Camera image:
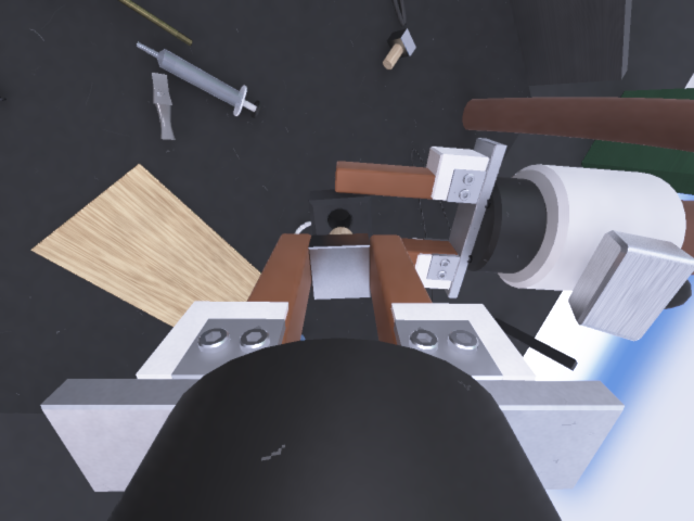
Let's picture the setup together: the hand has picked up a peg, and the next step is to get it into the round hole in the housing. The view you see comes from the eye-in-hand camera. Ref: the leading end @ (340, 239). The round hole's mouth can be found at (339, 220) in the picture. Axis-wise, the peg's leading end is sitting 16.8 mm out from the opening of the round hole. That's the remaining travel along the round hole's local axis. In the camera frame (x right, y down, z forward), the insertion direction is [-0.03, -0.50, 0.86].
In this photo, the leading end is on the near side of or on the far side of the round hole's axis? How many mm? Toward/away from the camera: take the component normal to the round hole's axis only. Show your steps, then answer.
Leading end at (340, 239), round hole at (339, 220)
Gap along the axis ≈ 16.8 mm
Pushed straight in, it lands at (340, 225)
Its miss has a component of 4.7 px to the far side
Scale that way ≈ 1.71 px/mm
Offset = 4.7 / 1.71 = 2.7 mm
=> Far side, 2.7 mm
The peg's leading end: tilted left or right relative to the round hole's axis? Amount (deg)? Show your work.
Leading end at (340, 239)
30 mm back along its center line: (340, 266)
If it were straight, that would be at (342, 271)
The difference has a component of 1.3 px left
At about 2.47 px/mm, that's 1.3 / 2.47 = 0.5 mm
Its tail end leans asin(0.5 / 30) = 1° that way, so its leading end points right
=> Right, 1°
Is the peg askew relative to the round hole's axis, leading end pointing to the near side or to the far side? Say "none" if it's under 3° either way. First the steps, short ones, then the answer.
Leading end at (340, 239)
30 mm back along its center line: (340, 266)
If it were straight, that would be at (342, 271)
The difference has a component of 4.6 px to the near side
At about 2.1 px/mm, that's 4.6 / 2.1 = 2.2 mm
Its tail end leans asin(2.2 / 30) = 4° that way, so its leading end points to the far side
=> Far side
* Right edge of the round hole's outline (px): (351, 220)
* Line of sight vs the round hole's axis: 22°
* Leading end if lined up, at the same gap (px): (340, 234)
